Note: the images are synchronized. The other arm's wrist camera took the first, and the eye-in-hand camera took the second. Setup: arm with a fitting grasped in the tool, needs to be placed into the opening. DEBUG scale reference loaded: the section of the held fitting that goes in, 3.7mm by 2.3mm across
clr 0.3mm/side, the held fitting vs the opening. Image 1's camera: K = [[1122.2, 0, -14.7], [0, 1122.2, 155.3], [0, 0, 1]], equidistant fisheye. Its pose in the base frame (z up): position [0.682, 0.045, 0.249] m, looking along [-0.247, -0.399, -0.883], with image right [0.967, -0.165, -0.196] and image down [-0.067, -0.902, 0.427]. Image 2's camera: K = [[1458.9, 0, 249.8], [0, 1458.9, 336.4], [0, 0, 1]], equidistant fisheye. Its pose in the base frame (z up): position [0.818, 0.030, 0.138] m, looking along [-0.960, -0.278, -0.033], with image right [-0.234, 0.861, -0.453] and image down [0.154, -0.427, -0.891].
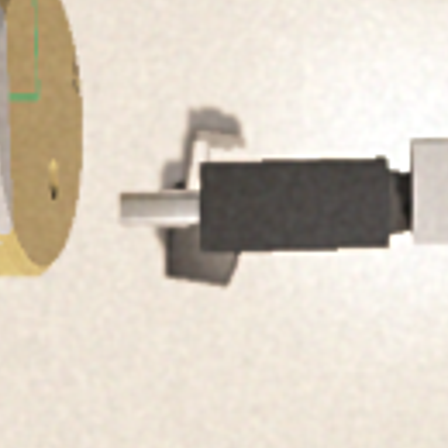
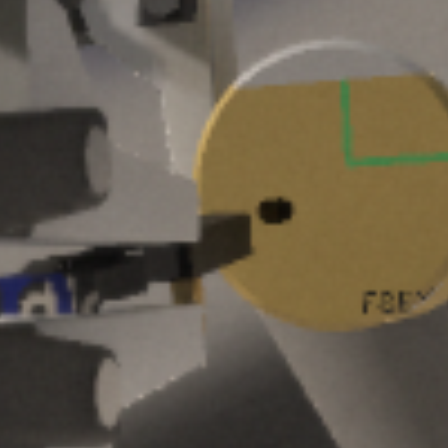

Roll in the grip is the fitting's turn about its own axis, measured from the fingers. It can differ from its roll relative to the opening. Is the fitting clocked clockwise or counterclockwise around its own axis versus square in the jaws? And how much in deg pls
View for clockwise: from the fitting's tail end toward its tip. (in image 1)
Can't tell exactly from this view: somewhere between 15.0° clockwise and 17.0° counterclockwise. I'd look again from closer, or from another side.
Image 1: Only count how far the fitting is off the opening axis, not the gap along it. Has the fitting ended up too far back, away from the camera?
Yes
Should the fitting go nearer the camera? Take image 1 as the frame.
Yes
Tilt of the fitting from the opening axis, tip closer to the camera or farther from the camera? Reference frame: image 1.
Closer
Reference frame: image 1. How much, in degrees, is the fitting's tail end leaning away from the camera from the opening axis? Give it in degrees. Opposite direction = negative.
6.5
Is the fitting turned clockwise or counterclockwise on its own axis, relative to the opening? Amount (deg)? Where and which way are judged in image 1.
Unclear from this view: probably between 7.0° clockwise and 25.0° counterclockwise. A closer look or another angle would help.
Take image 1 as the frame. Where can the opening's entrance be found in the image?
[54, 179]
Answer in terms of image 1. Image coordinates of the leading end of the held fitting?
[119, 208]
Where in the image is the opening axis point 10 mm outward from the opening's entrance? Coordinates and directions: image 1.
[146, 178]
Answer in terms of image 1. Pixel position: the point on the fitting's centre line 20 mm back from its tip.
[308, 204]
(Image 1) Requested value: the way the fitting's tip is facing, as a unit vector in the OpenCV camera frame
[-0.97, 0.03, 0.23]
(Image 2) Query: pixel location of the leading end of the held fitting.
[230, 227]
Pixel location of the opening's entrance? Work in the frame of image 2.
[275, 210]
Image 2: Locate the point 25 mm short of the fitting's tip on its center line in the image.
[153, 253]
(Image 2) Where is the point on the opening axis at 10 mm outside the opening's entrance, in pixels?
[250, 208]
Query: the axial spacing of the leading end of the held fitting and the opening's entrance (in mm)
7
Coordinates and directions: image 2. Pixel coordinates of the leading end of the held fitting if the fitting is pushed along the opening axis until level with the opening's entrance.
[247, 228]
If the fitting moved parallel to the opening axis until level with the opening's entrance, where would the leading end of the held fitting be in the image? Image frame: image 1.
[59, 209]
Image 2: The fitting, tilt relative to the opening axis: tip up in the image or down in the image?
Up
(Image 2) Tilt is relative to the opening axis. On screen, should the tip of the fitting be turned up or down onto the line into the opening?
down
